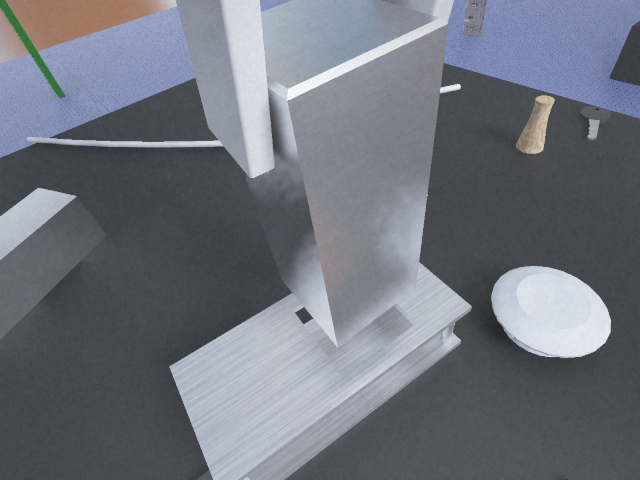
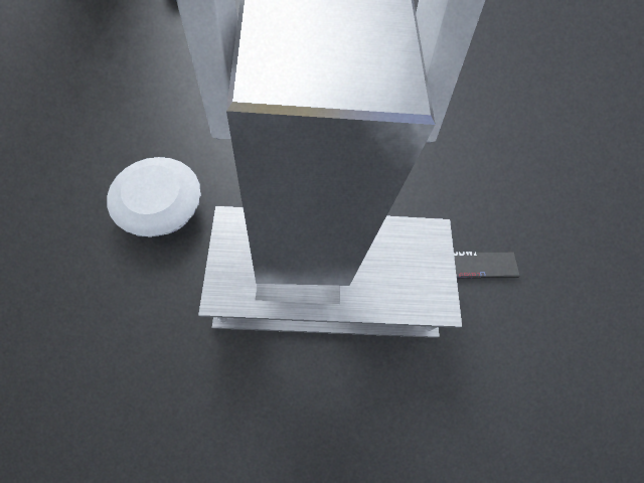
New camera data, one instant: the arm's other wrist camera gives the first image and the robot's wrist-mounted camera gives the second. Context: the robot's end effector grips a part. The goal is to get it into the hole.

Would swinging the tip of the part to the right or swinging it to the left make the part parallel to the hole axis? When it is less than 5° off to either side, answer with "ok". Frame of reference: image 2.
ok

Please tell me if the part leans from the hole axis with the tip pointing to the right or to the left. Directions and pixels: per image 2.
left

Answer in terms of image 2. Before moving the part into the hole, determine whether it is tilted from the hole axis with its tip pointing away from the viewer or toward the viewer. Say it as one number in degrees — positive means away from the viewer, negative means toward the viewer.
-2

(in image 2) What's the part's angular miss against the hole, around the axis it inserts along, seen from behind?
2 degrees counterclockwise

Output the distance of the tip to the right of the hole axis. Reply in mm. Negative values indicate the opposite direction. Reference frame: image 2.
+1.3

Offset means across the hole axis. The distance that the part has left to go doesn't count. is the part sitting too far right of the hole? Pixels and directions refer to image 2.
yes

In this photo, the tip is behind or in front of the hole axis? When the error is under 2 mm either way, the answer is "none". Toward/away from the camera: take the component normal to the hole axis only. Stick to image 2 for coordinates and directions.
none
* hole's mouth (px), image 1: [352, 316]
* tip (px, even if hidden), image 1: [346, 285]
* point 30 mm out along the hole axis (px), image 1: [348, 276]
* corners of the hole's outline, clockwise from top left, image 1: [292, 309], [360, 267], [416, 323], [342, 376]
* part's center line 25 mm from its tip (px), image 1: [341, 248]
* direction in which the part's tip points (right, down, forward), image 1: [0.12, 0.65, 0.75]
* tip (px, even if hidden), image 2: [303, 243]
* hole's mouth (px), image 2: [300, 262]
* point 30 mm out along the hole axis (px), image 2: [301, 238]
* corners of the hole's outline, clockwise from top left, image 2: [262, 223], [340, 227], [340, 304], [255, 300]
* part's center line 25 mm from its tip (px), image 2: [307, 216]
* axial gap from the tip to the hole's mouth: 25.0 mm
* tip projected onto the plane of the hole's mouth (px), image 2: [302, 262]
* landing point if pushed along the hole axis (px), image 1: [350, 317]

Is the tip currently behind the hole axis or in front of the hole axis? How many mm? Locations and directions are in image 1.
in front, 0.7 mm

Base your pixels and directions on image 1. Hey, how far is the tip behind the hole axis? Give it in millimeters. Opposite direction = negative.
-0.7

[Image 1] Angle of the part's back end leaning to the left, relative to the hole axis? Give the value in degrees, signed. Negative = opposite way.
+1
